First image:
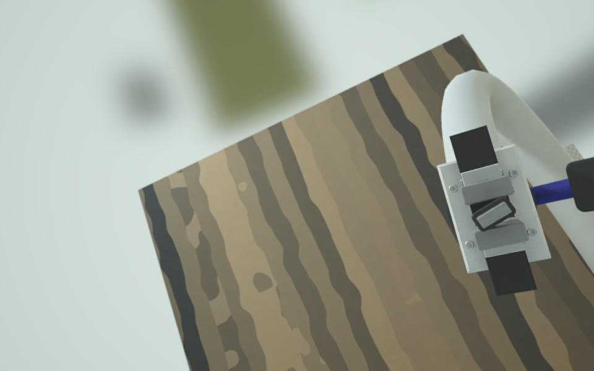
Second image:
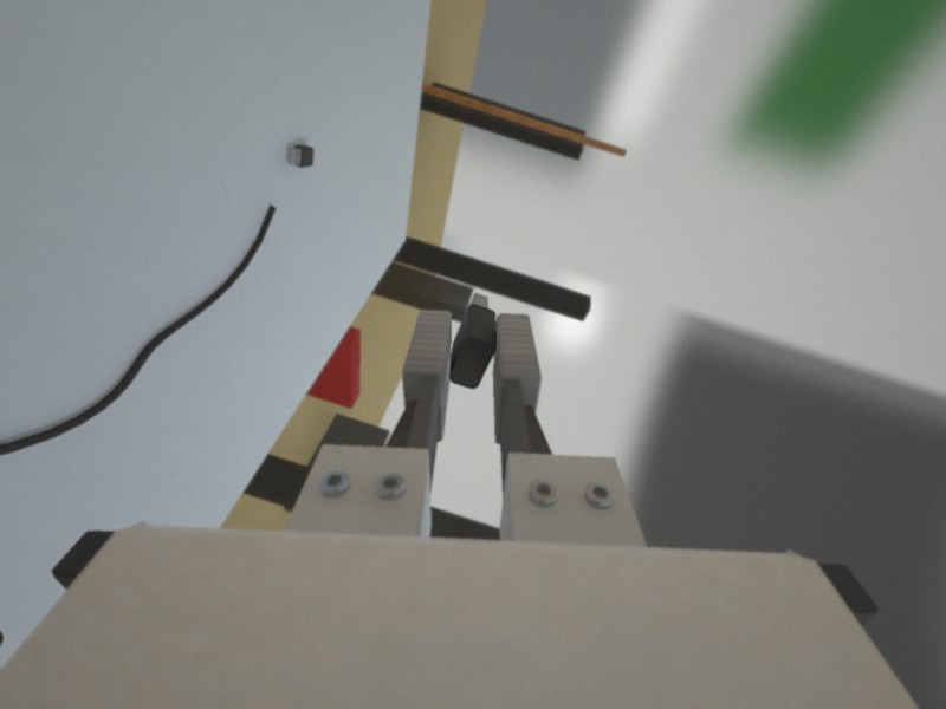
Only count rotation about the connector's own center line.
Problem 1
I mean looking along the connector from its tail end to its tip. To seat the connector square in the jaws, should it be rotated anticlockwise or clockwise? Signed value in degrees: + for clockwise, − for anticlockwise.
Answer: -18.7

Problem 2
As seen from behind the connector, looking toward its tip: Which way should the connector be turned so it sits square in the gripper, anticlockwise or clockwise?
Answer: anticlockwise

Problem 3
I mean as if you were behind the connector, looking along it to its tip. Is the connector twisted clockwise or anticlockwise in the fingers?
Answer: clockwise
